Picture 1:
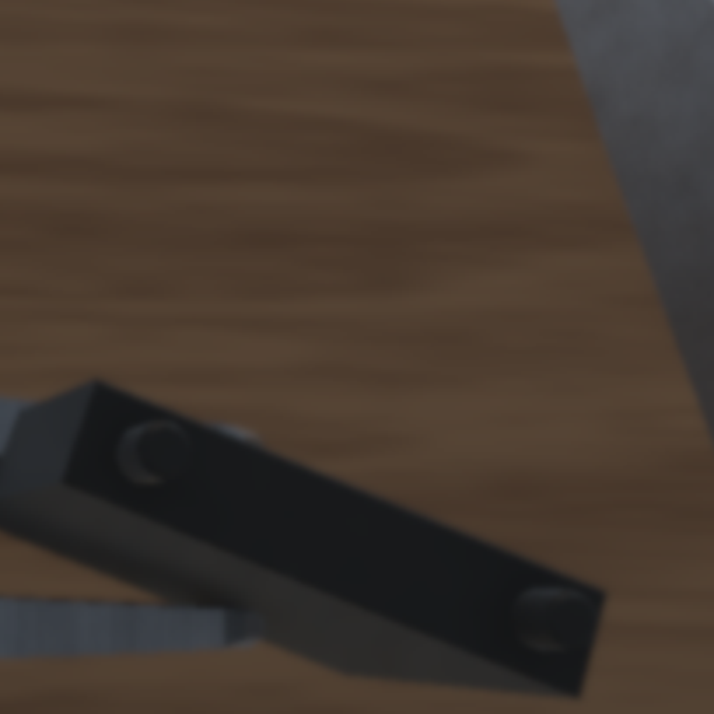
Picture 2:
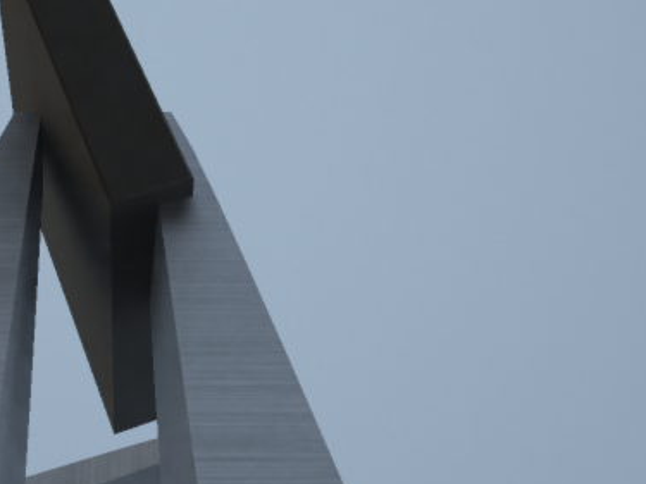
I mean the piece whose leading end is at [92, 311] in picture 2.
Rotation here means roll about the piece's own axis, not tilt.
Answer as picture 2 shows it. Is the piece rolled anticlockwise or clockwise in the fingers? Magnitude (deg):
anticlockwise, 19°

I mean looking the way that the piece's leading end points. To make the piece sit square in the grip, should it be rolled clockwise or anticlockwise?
clockwise

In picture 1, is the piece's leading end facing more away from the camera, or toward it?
toward

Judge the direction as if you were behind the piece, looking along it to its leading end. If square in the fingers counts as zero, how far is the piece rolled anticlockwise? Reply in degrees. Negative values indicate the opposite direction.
19

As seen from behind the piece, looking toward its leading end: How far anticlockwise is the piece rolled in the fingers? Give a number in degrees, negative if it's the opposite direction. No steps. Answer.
19
